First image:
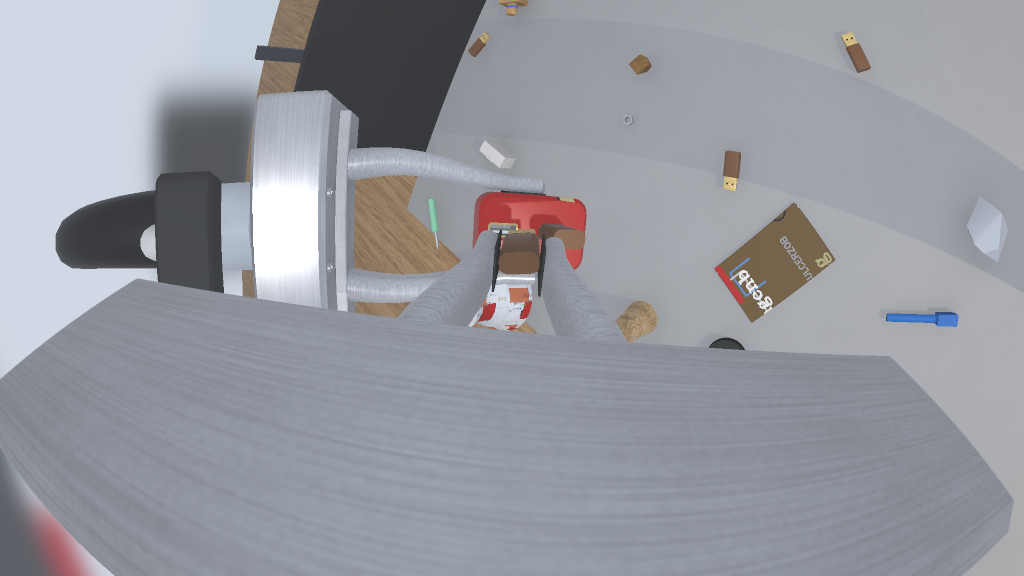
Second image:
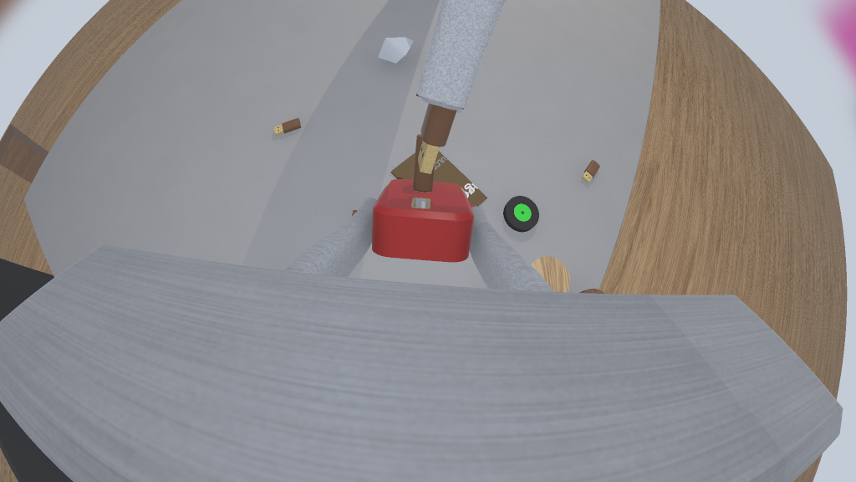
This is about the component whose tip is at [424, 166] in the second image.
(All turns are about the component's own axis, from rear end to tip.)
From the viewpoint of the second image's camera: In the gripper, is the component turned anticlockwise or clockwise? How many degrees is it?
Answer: 9° anticlockwise
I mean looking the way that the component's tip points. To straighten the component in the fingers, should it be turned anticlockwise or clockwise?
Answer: Clockwise
